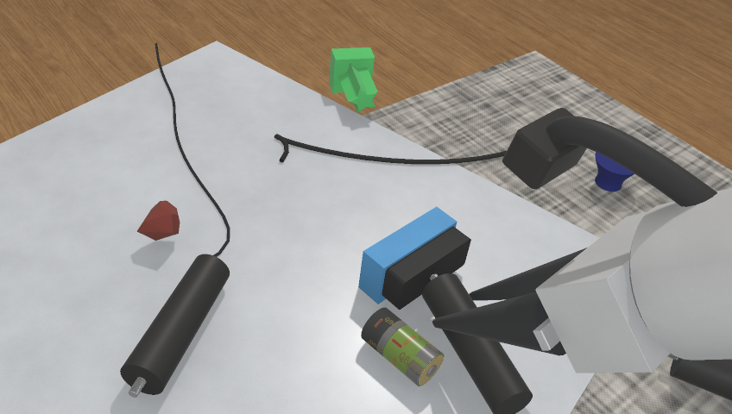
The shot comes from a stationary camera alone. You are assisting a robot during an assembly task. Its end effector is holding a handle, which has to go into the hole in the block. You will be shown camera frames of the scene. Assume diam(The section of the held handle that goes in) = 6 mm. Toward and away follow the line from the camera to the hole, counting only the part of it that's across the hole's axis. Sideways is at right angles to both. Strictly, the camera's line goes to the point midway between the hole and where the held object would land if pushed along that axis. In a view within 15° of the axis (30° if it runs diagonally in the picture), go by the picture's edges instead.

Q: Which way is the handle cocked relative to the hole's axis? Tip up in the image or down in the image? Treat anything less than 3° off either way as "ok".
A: Up

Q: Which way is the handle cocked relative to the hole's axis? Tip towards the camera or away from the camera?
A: Away
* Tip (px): [433, 276]
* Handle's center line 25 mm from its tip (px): [450, 303]
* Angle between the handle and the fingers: 52°
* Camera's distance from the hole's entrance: 50.1 cm
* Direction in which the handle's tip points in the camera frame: [-0.39, -0.66, 0.65]
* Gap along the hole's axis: 2.7 mm
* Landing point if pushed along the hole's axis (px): [430, 274]
